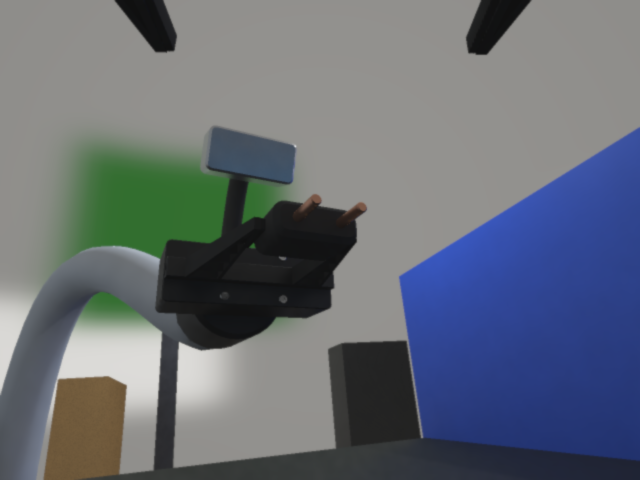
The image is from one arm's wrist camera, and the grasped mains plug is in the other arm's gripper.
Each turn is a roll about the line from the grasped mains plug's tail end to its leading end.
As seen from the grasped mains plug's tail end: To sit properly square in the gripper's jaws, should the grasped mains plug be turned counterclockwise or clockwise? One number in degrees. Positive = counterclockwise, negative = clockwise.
0
